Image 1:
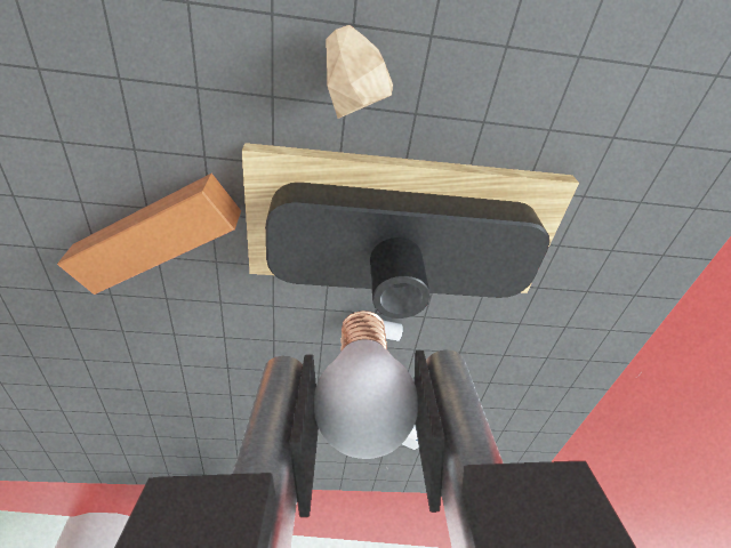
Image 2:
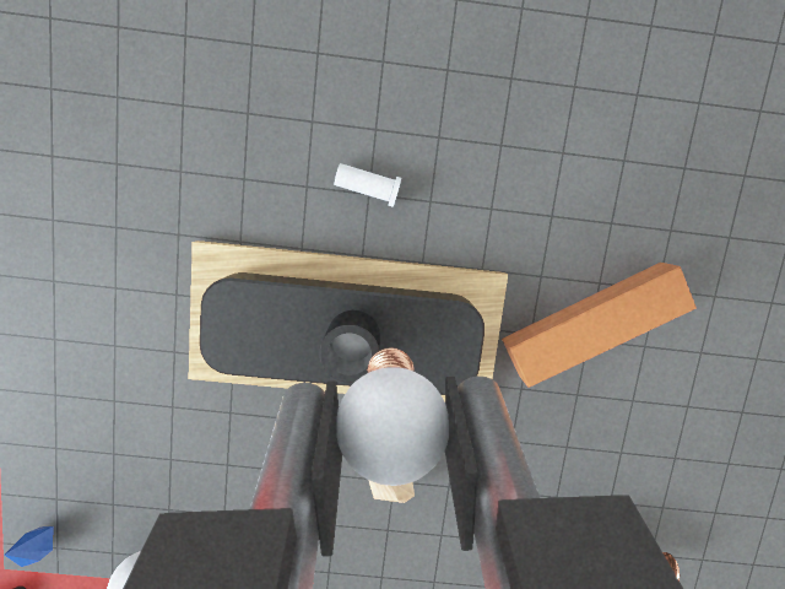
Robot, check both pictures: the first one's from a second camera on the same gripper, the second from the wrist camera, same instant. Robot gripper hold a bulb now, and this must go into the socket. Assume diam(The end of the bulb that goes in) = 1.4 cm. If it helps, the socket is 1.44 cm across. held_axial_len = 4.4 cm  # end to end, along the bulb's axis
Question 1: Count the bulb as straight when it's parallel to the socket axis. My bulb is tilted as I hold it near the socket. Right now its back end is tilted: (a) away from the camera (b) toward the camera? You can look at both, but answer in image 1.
b

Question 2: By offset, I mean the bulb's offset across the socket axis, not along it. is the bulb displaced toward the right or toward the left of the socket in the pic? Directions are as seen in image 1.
toward the left

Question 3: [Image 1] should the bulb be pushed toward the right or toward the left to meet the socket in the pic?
toward the right

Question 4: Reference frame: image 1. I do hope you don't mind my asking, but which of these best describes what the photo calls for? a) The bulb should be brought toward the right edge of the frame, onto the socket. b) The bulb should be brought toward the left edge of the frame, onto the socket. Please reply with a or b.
a

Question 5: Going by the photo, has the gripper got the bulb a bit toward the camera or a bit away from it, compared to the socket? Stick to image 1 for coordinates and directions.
A bit toward the camera, 1 mm.
